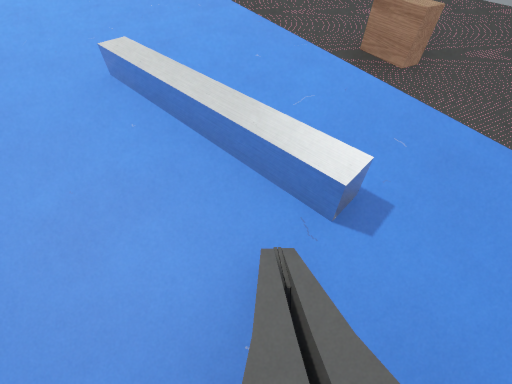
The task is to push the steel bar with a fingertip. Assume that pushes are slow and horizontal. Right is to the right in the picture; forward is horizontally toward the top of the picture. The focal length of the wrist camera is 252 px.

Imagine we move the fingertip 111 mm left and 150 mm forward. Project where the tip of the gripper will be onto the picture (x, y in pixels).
(127, 84)

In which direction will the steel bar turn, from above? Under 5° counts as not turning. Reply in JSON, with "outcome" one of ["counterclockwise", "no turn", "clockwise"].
{"outcome": "no turn"}

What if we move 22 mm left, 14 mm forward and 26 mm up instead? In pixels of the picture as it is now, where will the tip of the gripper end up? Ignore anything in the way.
(219, 188)

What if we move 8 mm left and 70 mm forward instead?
(257, 147)

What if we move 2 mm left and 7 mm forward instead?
(270, 243)

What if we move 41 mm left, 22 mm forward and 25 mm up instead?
(172, 174)

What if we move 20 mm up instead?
(280, 231)
